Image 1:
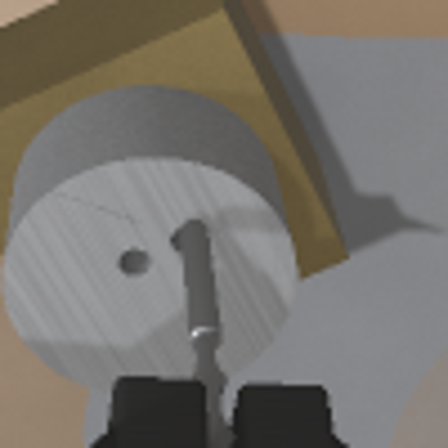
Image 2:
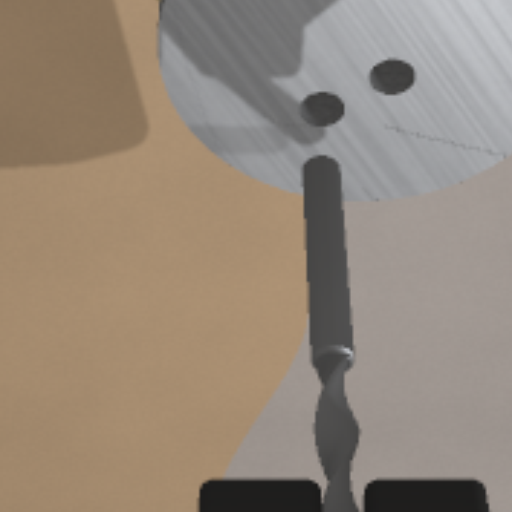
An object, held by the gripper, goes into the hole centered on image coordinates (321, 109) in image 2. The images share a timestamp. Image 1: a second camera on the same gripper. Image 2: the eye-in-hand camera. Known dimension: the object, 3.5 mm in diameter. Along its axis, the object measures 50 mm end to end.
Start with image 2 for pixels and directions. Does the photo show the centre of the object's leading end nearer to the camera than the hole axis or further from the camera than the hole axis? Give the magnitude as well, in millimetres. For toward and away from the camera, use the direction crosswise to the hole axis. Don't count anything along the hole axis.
3.8 mm further

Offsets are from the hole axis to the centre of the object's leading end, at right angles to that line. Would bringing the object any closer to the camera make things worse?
No

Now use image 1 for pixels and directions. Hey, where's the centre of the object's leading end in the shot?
[193, 229]

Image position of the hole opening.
[187, 240]

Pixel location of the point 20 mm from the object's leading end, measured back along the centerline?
[204, 327]

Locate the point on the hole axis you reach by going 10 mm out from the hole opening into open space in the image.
[192, 286]

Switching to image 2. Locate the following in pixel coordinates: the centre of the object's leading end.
[321, 166]

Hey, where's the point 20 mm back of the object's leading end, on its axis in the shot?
[331, 340]

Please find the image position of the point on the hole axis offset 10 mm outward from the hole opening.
[326, 186]

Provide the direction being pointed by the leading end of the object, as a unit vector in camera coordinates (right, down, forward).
[0.01, -0.53, 0.84]

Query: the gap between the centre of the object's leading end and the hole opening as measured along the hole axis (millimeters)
3.4

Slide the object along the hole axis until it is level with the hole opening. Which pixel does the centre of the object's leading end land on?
[319, 141]

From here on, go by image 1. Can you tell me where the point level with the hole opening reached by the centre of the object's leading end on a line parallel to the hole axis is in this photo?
[192, 214]

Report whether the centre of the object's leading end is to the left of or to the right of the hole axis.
right

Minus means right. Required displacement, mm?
0.9 mm
